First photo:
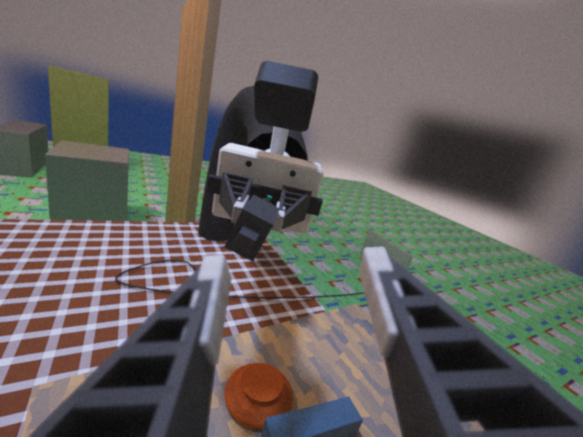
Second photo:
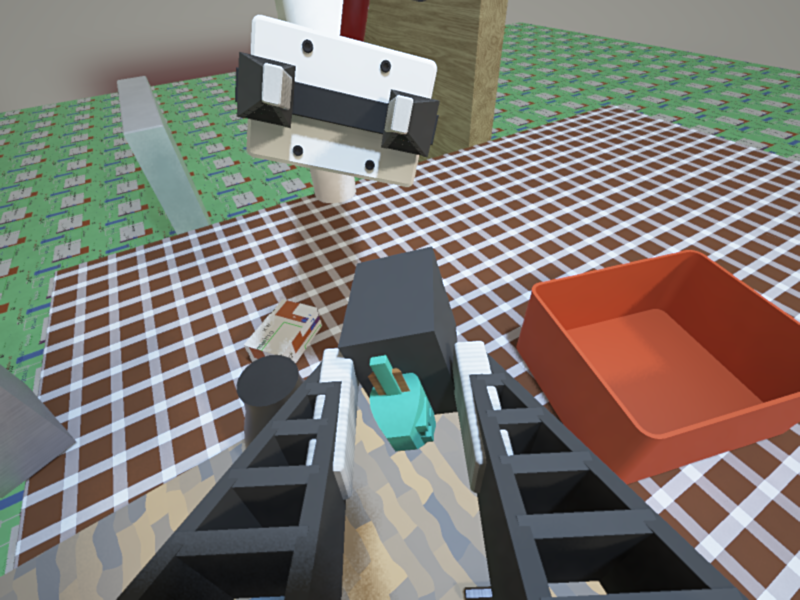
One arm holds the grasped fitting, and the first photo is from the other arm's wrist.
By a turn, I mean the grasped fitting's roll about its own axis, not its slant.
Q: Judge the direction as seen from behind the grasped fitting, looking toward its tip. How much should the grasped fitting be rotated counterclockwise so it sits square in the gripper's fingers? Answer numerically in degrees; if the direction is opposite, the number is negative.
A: -15.1
